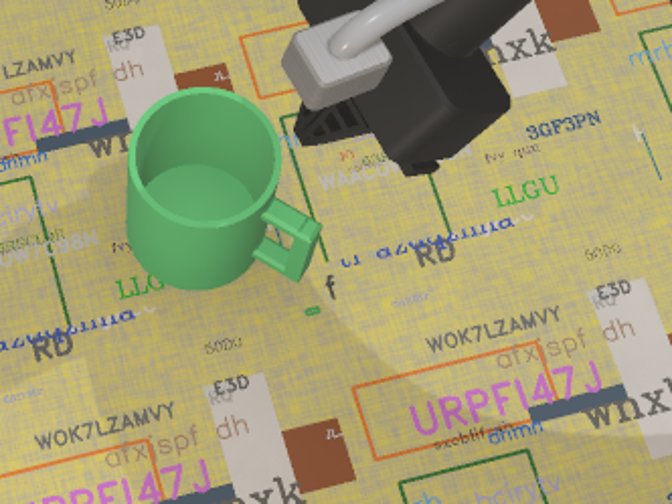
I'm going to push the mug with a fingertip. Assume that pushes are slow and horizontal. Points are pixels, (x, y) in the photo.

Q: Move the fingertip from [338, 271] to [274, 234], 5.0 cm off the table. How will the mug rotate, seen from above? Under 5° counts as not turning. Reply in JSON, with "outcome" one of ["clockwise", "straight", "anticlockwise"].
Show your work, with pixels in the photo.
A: In the photo, it goes mostly left.
The center of mass is at [209, 203]. Projected to the push's height, it's at [210, 195].
The push's line passes through the center of mass.
Pushing left, through the center of mass, slides it with almost no turn.
Answer: {"outcome": "straight"}
